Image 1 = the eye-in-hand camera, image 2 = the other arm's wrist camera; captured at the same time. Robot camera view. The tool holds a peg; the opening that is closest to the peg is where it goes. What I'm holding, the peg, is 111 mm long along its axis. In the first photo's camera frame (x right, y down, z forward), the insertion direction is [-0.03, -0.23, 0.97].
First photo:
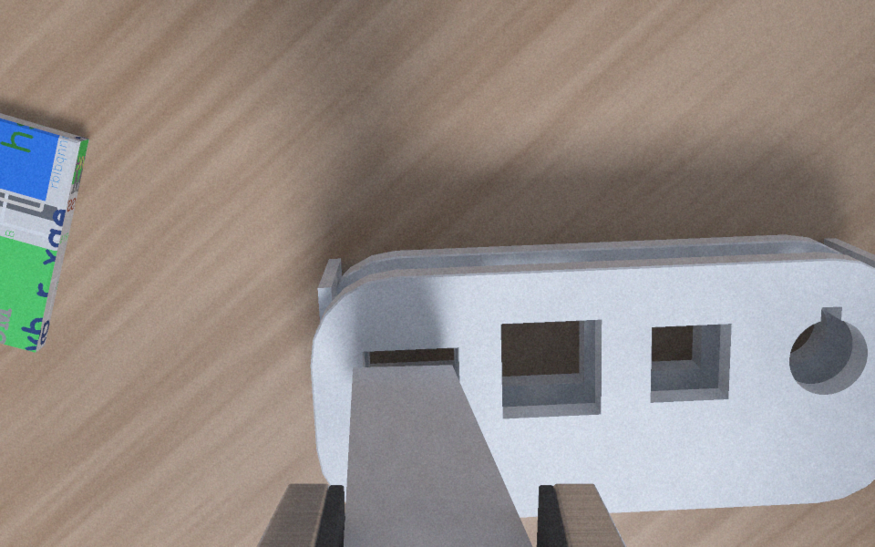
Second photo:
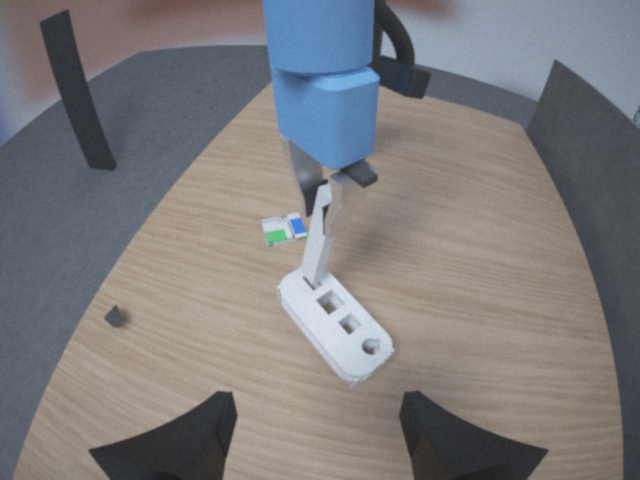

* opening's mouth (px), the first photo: (411, 376)
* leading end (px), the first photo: (403, 394)
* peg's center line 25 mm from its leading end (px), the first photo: (408, 427)
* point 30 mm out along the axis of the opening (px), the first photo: (412, 430)
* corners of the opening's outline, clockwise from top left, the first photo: (362, 351), (458, 347), (460, 400), (365, 404)
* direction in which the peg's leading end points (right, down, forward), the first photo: [-0.08, -0.12, 0.99]
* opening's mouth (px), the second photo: (312, 281)
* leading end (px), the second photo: (310, 275)
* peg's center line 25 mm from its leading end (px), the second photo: (314, 260)
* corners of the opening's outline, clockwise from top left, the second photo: (301, 277), (310, 271), (322, 285), (313, 291)
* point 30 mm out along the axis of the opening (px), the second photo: (313, 264)
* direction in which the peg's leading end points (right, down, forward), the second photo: [-0.17, 0.66, 0.73]
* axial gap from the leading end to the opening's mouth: 10 mm
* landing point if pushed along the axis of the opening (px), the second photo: (310, 280)
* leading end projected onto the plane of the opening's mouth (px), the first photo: (403, 378)
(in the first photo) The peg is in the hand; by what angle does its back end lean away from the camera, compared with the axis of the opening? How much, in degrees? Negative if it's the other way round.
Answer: -7
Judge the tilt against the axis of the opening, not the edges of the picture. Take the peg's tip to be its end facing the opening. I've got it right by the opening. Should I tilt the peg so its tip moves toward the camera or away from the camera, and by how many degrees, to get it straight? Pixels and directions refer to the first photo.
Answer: Tip toward the camera, 7°
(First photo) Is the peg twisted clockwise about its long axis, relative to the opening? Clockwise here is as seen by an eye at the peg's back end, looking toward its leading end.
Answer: yes
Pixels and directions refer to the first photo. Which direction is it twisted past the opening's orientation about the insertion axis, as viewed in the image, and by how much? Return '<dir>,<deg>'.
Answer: clockwise,2
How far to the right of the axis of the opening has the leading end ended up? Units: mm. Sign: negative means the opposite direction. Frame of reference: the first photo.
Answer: -2
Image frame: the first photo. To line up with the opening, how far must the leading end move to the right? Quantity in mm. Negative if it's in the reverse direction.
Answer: +2
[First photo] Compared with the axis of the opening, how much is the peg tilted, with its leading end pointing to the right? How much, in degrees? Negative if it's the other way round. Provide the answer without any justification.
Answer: -3
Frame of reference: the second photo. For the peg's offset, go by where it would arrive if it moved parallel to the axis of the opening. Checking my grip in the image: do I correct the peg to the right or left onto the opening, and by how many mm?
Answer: Right, 2 mm
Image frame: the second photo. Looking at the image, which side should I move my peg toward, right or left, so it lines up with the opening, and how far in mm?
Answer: Right, 2 mm
